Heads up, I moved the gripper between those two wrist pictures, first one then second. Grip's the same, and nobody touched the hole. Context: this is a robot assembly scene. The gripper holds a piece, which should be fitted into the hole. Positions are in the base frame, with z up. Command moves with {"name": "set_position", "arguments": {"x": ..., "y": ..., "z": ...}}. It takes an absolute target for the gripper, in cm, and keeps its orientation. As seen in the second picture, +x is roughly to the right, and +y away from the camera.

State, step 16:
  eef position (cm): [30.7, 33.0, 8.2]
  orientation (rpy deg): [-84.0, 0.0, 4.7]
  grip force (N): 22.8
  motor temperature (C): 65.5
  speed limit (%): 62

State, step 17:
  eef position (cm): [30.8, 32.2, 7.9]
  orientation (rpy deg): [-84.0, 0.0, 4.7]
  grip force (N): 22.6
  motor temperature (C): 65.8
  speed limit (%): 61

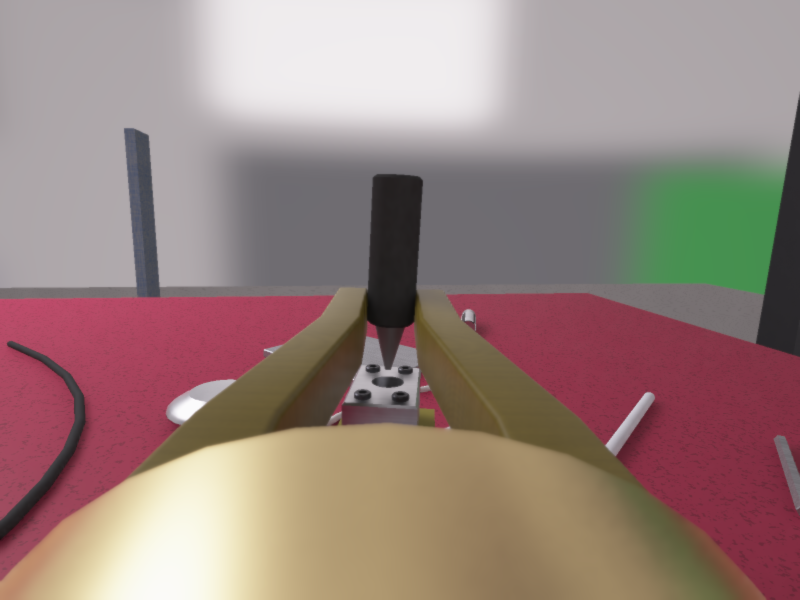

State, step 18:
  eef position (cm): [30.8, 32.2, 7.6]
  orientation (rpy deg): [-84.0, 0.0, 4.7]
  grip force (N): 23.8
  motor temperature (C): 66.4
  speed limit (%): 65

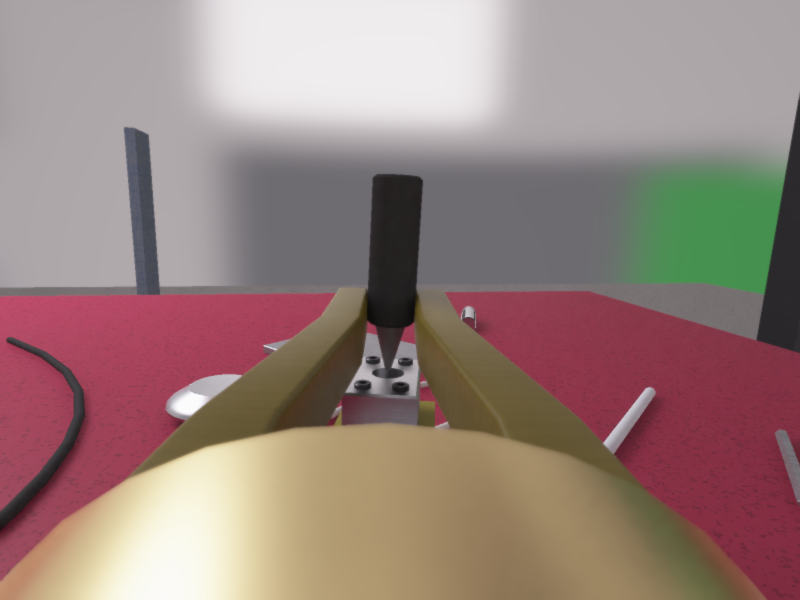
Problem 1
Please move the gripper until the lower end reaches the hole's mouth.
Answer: {"name": "set_position", "arguments": {"x": 30.8, "y": 32.2, "z": 7.5}}
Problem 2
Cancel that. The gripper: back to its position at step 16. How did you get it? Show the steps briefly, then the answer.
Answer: Now at [30.8, 32.2, 7.6]
Move by [-0.1, 0.8, 0.6]
x: 30.8 - 0.1 = 30.7
y: 32.2 + 0.8 = 33.0
z: 7.6 + 0.6 = 8.2
=> {"name": "set_position", "arguments": {"x": 30.7, "y": 33.0, "z": 8.2}}
